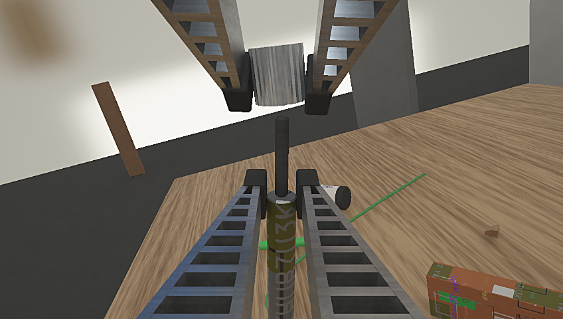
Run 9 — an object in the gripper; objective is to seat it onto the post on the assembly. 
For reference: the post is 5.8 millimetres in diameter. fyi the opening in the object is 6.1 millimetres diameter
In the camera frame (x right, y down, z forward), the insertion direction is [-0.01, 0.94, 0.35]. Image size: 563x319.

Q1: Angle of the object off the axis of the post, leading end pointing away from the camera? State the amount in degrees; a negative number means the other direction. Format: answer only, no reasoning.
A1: -1
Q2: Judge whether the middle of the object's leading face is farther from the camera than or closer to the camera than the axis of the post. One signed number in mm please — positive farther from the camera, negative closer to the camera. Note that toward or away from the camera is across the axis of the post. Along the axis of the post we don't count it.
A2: -1.4
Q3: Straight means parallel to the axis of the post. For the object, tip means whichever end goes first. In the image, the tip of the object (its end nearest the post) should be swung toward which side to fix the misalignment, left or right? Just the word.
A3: left
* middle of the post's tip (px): (281, 116)
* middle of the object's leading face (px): (281, 101)
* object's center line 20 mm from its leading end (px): (275, 47)
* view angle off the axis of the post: 77°
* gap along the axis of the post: 6.5 mm
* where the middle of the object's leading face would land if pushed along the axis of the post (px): (281, 117)
